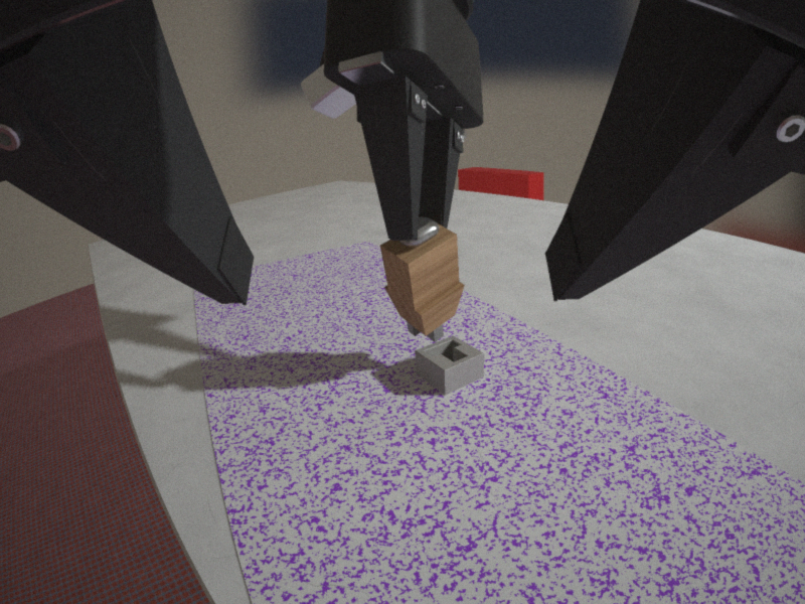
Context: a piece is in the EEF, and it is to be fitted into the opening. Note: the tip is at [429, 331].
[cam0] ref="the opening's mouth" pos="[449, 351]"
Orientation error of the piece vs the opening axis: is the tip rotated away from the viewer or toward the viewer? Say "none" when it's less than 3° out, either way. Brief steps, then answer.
If it were straight, the piece would be seen about 63° from end-on
It's seen about 43° from end-on
Its upper end leans 63 - 43 = 20° toward the viewer, so its tip points away from the viewer
Answer: away
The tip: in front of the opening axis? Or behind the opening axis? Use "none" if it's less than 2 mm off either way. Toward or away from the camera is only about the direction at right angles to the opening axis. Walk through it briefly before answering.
Tip at [429, 331], opening at [449, 351]
Gap along the axis ≈ 5.2 mm
Pushed straight in, it lands at [429, 339]
Its miss has a component of 13.4 px away from the viewer
Scale that way ≈ 0.77 px/mm
Offset = 13.4 / 0.77 = 17.4 mm
Answer: behind
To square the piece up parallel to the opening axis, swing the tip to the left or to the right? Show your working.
Tip at [429, 331]
50 mm back along its center line: [422, 272]
If it were straight, that would be at [425, 257]
The difference has a component of 3.0 px to the left
At about 1.71 px/mm, that's 3.0 / 1.71 = 1.8 mm
Its upper end leans asin(1.8 / 50) = 2° that way, so its tip points to the right
Answer: left
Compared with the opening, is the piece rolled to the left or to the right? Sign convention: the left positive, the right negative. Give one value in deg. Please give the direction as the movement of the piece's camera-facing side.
-5
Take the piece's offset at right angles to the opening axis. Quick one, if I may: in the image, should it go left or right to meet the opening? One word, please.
right
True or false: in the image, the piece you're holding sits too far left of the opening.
True
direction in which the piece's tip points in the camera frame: [0.12, 0.72, 0.68]
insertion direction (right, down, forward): [0.07, 0.92, 0.39]
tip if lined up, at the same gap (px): [449, 344]
